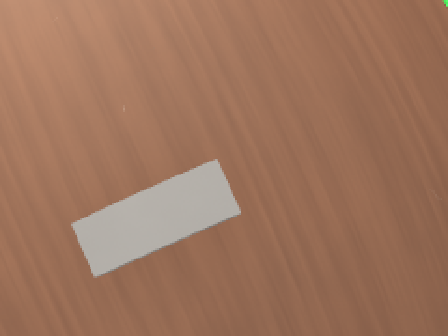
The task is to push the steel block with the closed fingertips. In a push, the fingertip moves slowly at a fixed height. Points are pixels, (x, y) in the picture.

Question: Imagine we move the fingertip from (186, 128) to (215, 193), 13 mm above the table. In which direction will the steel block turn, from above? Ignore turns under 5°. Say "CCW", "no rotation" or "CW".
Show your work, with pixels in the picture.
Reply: In the picture, it goes mostly down.
The center of mass is at (156, 218).
The push's line passes right of the center of mass.
Pushing down, right of the center of mass, turns it clockwise.
Answer: CW
